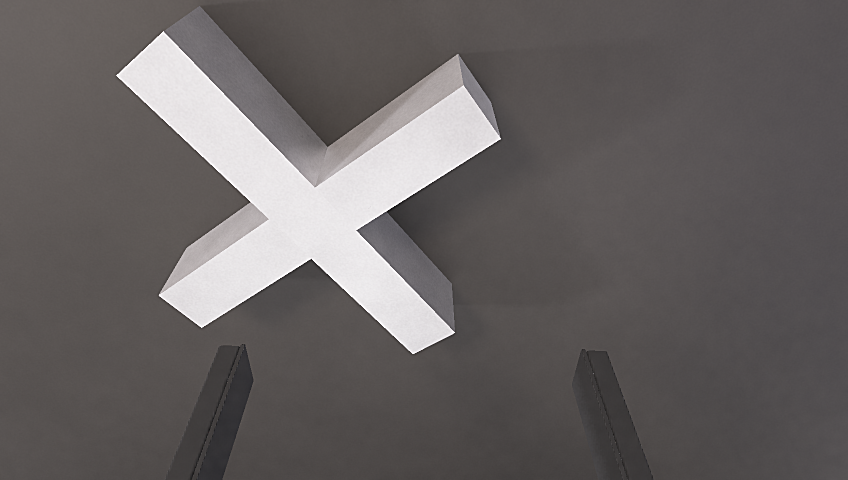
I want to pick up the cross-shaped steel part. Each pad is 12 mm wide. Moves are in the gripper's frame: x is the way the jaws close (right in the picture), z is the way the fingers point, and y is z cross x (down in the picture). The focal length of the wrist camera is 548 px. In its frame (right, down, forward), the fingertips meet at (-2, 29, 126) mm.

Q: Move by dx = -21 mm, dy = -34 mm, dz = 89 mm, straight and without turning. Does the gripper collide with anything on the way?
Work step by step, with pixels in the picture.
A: Path of the gripper's tip: (413, 364) to (352, 84)
Height above the table: 84 mm to -5 mm
After 63 mm, a finger hits the cross-shaped steel part at (241, 178).
Answer: Yes.

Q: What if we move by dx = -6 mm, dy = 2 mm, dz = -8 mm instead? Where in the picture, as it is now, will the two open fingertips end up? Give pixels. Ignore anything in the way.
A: (214, 398) and (555, 402)

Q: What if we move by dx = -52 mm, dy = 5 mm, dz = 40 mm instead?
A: (109, 265) and (366, 269)
